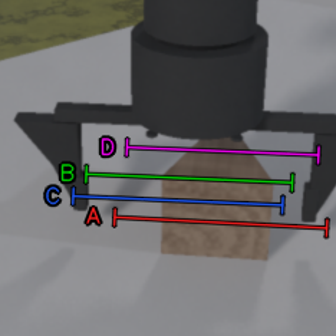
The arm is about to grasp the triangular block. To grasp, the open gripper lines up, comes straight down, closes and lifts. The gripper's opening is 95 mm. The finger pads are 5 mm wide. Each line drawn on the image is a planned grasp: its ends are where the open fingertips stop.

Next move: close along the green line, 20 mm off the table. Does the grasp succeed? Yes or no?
Yes
